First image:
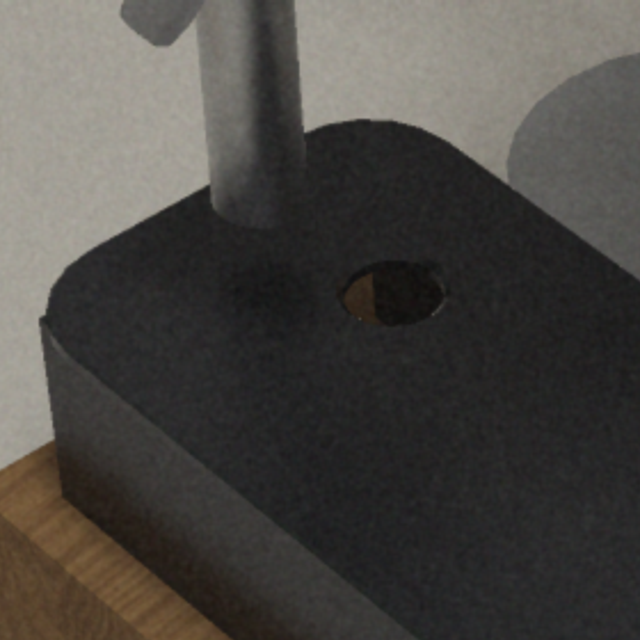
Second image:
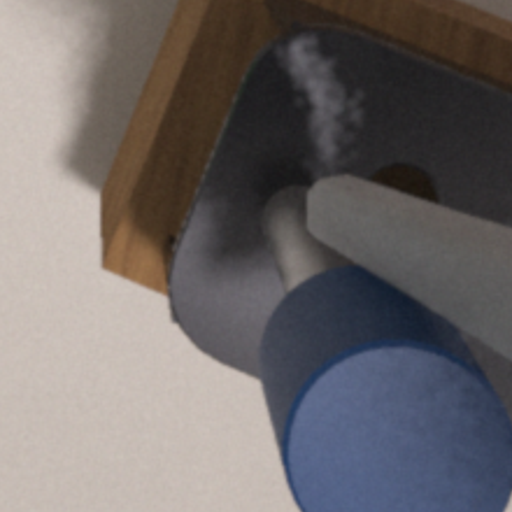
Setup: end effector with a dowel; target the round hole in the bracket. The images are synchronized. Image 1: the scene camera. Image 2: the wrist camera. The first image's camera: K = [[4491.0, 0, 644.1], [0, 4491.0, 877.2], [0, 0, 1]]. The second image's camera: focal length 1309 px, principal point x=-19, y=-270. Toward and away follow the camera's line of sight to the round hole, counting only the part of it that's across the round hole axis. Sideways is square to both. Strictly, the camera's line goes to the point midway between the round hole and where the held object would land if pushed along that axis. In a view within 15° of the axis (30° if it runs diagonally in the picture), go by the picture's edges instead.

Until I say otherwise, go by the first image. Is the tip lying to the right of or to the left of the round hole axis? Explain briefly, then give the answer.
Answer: Tip at x=259, y=196, round hole at x=393, y=288
Gap along the axis ≈ 6.7 mm
Pushed straight in, it lands at x=264, y=248
Its miss has a component of 126.0 px to the left
Scale that way ≈ 10.02 px/mm
Offset = 126.0 / 10.02 = 12.6 mm
Final answer: left
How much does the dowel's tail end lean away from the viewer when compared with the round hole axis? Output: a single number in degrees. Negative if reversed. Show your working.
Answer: Tip at x=259, y=196
20 mm back along its center line: x=246, y=34
If it were straight, that would be at x=246, y=33
The difference has a component of 0.5 px toward the viewer
At about 6.43 px/mm, that's 0.5 / 6.43 = 0.1 mm
Its tail end leans asin(0.1 / 20) = 0° that way
Final answer: 0
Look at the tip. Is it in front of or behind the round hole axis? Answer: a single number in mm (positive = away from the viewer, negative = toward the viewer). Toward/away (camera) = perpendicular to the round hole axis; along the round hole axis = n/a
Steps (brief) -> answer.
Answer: The first image: tip at x=259, y=196, round hole at x=393, y=288
The second image: tip at x=299, y=222, round hole at x=401, y=205
Let g be the gap along the axis, d the offset away from the first image's camera, and s the offset to the right in the first image
s ≈ -12.6 mm
In the first image it looks 9.7 mm out along the axis: 0.76 g + 0.65 d + 0.01 s = 9.7
In the second image it looks -4.5 mm out along the axis: 0.39 g - 0.92 d + 0.03 s = -4.5
Solving: g = 6.7 mm, d = 7.3 mm
Final answer: 7.3
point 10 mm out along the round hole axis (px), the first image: x=388, y=210
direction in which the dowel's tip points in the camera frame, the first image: [0.00, 0.66, 0.75]
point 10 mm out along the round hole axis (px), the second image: x=419, y=233
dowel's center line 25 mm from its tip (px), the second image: x=335, y=306
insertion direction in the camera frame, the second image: [0.09, 0.00, 1.00]
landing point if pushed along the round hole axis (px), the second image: x=291, y=204
